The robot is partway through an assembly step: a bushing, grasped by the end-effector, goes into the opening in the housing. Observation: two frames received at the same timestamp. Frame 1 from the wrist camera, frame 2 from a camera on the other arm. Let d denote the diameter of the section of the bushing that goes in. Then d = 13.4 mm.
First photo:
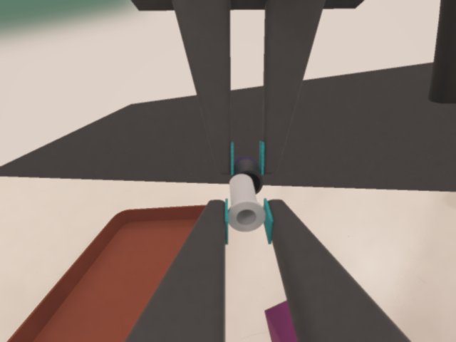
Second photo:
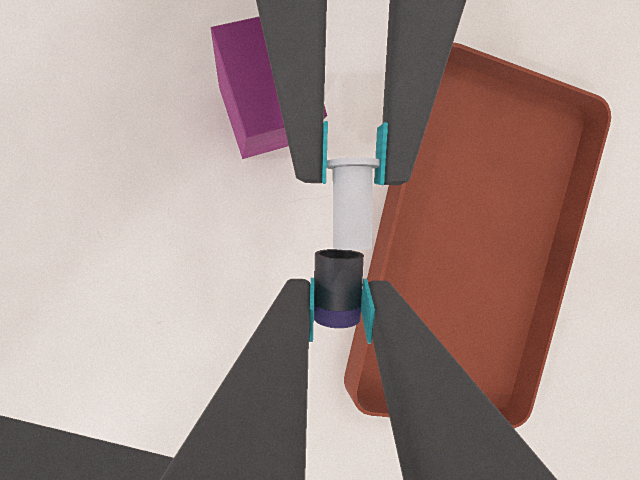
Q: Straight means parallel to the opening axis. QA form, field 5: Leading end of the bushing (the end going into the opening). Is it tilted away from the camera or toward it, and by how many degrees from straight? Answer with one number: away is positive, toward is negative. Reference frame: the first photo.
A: -5.8°
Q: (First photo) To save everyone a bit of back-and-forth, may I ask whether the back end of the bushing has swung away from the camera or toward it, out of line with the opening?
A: Away
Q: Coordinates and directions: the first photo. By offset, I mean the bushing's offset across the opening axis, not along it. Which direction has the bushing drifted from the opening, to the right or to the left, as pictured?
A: It has drifted to the left.
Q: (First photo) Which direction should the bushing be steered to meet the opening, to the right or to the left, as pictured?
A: It should be steered to the right.
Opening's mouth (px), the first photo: (248, 183)
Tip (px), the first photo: (241, 184)
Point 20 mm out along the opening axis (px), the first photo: (251, 201)
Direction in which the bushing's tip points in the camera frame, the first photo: [-0.03, -0.50, 0.87]
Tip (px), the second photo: (352, 247)
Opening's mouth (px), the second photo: (339, 253)
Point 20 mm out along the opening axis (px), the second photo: (341, 196)
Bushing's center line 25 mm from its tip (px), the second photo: (352, 174)
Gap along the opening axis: 2.5 mm
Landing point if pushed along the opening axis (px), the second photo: (352, 254)
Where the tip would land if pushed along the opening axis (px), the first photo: (240, 182)
